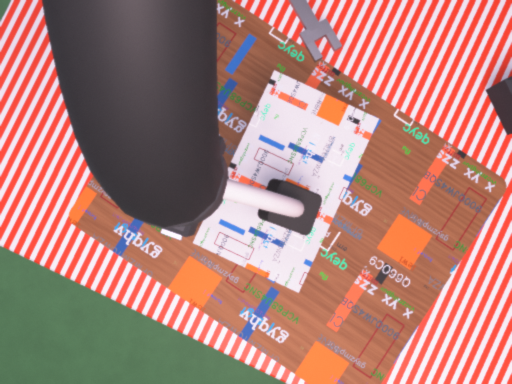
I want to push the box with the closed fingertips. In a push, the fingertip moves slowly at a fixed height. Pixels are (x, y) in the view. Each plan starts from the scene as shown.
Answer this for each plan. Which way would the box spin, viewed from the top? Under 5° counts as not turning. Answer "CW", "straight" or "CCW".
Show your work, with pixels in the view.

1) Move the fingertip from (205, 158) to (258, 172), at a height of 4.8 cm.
Center of mass: (284, 183)
Looking along the push, its line passes 0.3 cm left of the center of mass.
That leaves almost no lever to turn it.
Answer: straight

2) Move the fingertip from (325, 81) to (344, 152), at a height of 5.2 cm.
Center of mass: (284, 183)
Looking along the push, its line passes 5.9 cm left of the center of mass.
Pushing on the left turns it clockwise.
Answer: CW

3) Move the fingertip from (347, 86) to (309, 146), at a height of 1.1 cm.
Center of mass: (284, 183)
Looking along the push, its line passes 0.1 cm left of the center of mass.
That leaves almost no lever to turn it.
Answer: straight

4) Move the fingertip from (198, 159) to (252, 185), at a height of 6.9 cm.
Center of mass: (284, 183)
Looking along the push, its line passes 1.6 cm right of the center of mass.
Pushing on the right turns it counterclockwise.
Answer: CCW

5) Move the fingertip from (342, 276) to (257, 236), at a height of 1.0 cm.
Center of mass: (284, 183)
Looking along the push, its line passes 5.6 cm left of the center of mass.
Pushing on the left turns it clockwise.
Answer: CW
